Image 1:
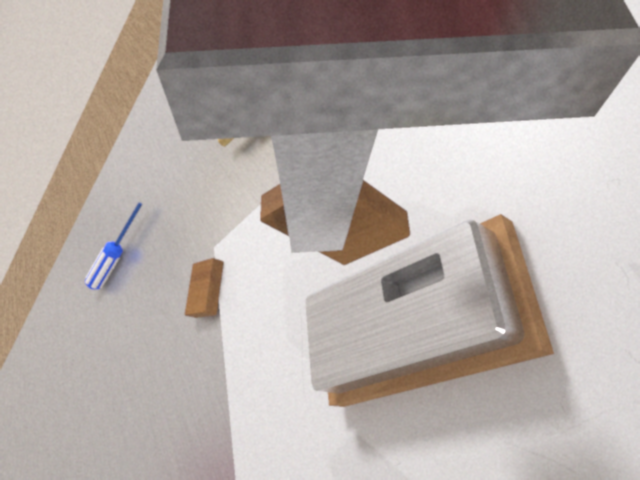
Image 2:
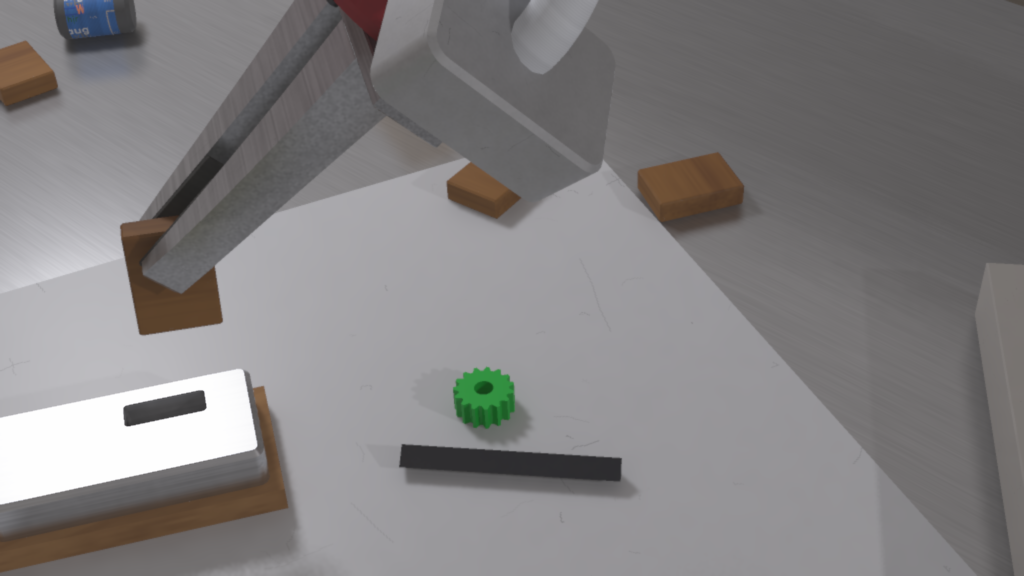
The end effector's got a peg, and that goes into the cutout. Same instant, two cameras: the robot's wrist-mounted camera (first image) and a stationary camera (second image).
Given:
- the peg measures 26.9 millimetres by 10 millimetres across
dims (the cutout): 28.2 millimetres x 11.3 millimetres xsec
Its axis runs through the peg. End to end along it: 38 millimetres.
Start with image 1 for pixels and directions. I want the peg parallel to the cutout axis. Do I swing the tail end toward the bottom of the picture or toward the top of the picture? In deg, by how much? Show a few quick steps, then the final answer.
Leading end at [375, 239]
10 mm back along its center line: [355, 227]
If it were straight, that would be at [354, 230]
The difference has a component of 3.4 px toward the top of the picture
At about 3.25 px/mm, that's 3.4 / 3.25 = 1.0 mm
Its tail end leans asin(1.0 / 10) = 6° that way, so its leading end points toward the bottom of the picture
Answer: Down, 6 degrees

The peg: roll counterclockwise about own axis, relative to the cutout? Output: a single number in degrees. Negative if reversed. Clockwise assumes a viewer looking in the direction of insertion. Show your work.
Across its leading end, its midline runs from [345, 253] to [408, 224]
Matched to the cutout, that would run from [345, 253] to [408, 224]
So it's rolled about 0°
Answer: 0

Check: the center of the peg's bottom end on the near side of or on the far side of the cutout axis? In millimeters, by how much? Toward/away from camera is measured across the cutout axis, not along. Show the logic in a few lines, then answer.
Image 1: leading end at [375, 239], cutout at [410, 278]
Image 2: leading end at [180, 322], cutout at [164, 408]
Let g be the gap along the axis, d the offset away from image 1's camera, and s the offset downward in image 1
s ≈ -7.9 mm
In image 1 it looks 14.7 mm out along the axis: 0.62 g + 0.78 d + 0.03 s = 14.7
In image 2 it looks 12.1 mm across the axis (right is positive): -0.71 d - 0.7 s = 12.1
Solving: g = 35.7 mm, d = -9.3 mm
Answer: Near side, 9.3 mm
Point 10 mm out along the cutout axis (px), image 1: [394, 272]
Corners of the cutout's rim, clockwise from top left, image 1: [380, 277], [439, 251], [445, 279], [384, 303]
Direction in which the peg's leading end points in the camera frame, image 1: [0.69, 0.38, 0.62]
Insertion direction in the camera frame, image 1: [0.72, 0.28, 0.63]
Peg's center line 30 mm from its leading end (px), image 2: [167, 245]
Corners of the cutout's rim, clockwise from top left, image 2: [121, 405], [204, 388], [207, 410], [123, 428]
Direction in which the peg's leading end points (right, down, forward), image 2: [0.01, 0.82, 0.57]
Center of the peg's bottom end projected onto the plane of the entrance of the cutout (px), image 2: [200, 399]
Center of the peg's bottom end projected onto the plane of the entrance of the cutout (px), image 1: [437, 266]

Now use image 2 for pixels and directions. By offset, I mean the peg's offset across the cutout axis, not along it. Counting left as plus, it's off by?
-12.1 mm

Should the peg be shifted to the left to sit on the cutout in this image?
Yes
